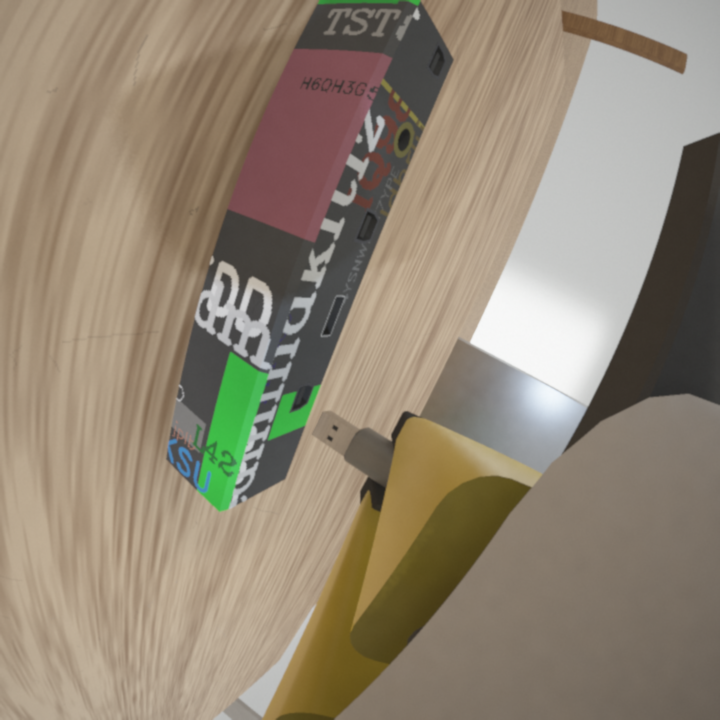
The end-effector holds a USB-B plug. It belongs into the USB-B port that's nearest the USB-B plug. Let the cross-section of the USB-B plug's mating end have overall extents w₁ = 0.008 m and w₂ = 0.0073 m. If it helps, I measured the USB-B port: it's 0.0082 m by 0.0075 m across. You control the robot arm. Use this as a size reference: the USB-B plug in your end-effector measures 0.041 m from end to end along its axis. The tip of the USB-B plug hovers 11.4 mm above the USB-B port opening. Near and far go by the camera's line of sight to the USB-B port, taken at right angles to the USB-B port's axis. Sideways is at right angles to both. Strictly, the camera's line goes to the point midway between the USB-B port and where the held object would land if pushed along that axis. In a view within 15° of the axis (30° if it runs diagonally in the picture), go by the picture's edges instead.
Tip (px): [323, 421]
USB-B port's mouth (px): [302, 396]
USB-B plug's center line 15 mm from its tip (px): [364, 448]
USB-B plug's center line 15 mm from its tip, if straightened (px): [364, 448]
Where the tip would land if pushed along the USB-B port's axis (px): [294, 402]

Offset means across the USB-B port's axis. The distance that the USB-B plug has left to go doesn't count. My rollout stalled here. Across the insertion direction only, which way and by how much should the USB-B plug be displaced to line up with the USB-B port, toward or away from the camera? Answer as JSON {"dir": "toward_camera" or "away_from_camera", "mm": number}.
{"dir": "away_from_camera", "mm": 3}

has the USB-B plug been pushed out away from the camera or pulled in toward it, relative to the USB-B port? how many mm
pulled in toward the camera, 3 mm

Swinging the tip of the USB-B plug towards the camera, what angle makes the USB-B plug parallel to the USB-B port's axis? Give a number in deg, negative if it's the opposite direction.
0

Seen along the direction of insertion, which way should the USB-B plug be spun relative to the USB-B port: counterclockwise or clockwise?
It should be spun counterclockwise.

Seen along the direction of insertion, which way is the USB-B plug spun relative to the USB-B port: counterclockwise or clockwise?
It's spun clockwise.
